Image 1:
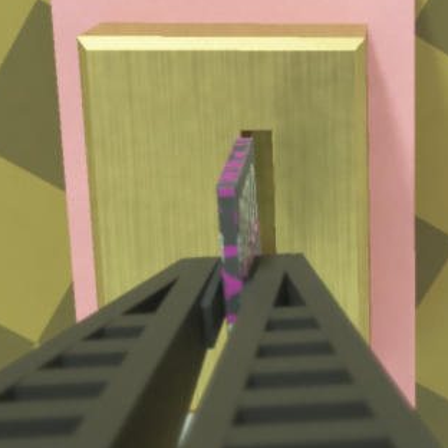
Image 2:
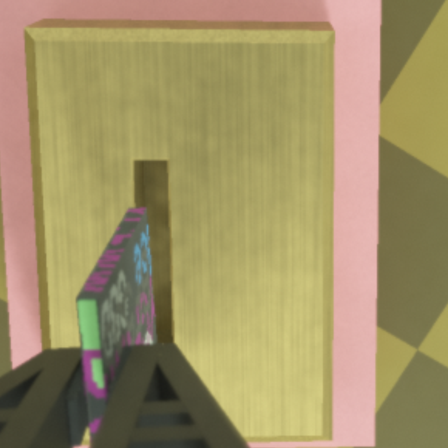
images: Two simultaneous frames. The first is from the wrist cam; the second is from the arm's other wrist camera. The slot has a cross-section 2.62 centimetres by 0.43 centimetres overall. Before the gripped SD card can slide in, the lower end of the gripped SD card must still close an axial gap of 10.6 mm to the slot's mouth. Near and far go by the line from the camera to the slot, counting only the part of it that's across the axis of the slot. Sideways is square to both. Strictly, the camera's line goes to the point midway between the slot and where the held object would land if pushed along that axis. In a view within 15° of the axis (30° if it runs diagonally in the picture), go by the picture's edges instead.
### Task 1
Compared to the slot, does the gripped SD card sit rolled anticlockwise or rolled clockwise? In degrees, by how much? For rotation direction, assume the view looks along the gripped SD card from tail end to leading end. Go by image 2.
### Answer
Anticlockwise, 2 deg

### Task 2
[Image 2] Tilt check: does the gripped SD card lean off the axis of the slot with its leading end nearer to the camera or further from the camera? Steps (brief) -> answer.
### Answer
Leading end at x=145, y=303
30 mm back along its center line: x=101, y=405
If it were straight, that would be at x=117, y=387
The difference has a component of 22.3 px further from the camera
At about 9.51 px/mm, that's 22.3 / 9.51 = 2.3 mm
Its tail end leans asin(2.3 / 30) = 4° that way, so its leading end points nearer to the camera
Answer: Nearer

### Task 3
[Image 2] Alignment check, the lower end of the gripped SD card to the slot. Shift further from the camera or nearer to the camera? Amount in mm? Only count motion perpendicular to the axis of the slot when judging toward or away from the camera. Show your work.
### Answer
Image 2: leading end at x=145, y=303, slot at x=153, y=261
Image 1: leading end at x=251, y=228, slot at x=259, y=223
Let g be the gap along the axis, d the offset away from image 2's camera, and s the offset to the right in image 2
s ≈ 0.7 mm
In image 2 it looks 5.1 mm out along the axis: 0.26 g + 0.96 d - 0.01 s = 5.1
In image 1 it looks 1.0 mm out along the axis: 0.3 g - 0.95 d + 0.02 s = 1.0
Solving: g = 10.8 mm, d = 2.4 mm
Answer: Nearer, 2.4 mm

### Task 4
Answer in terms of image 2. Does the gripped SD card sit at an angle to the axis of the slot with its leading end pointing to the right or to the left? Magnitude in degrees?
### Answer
Right, 2 deg
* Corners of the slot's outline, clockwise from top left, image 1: x=240, y=131, x=271, y=131, x=278, y=311, x=247, y=312
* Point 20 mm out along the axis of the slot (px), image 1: x=242, y=269
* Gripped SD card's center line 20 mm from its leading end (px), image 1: x=241, y=268
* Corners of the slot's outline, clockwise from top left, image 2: x=133, y=160, x=167, y=160, x=173, y=358, x=140, y=358
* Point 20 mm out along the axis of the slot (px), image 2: x=138, y=305
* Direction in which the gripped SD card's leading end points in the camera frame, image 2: [-0.03, -0.33, 0.95]
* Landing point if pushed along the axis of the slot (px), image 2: x=153, y=280
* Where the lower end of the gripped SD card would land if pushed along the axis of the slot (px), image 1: x=259, y=206
